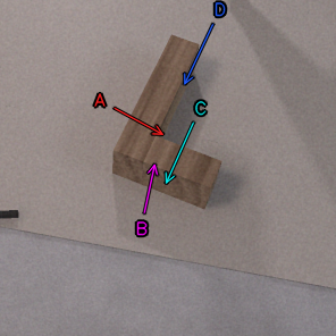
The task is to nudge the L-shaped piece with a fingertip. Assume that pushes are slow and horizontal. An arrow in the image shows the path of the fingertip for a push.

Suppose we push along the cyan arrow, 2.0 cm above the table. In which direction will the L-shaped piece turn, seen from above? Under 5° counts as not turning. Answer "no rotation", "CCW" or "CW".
CW
